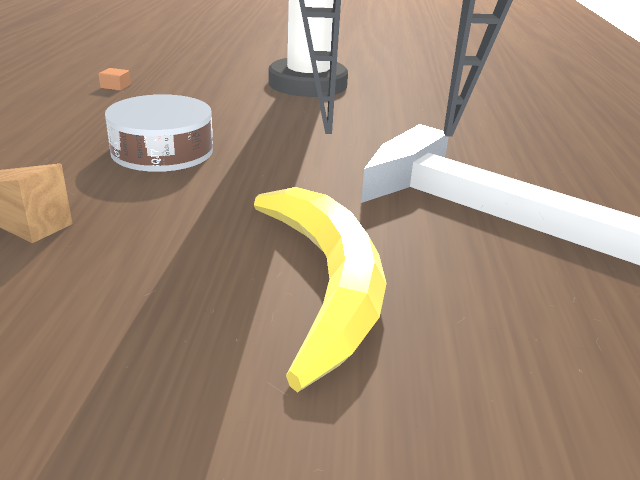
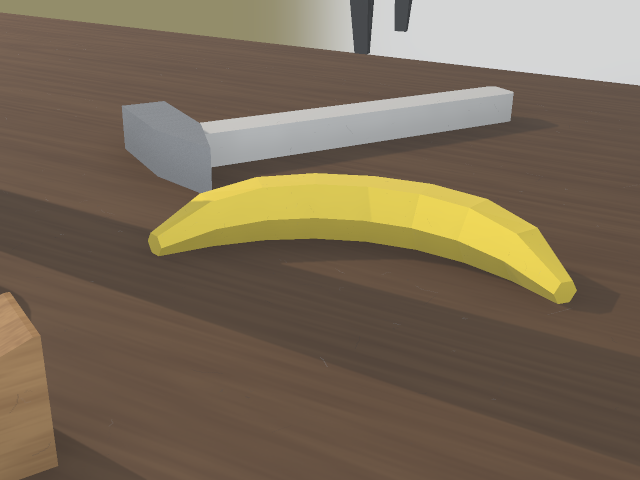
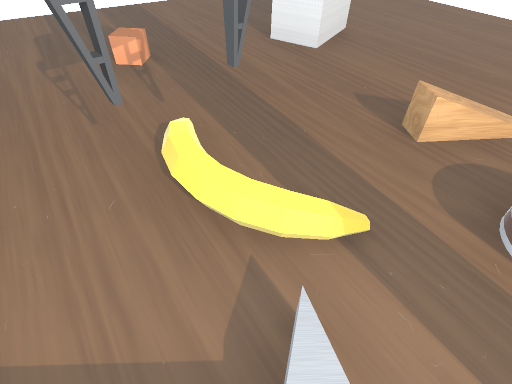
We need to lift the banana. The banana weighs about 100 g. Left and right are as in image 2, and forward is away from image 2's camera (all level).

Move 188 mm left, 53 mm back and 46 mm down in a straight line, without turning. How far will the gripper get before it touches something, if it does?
All the way
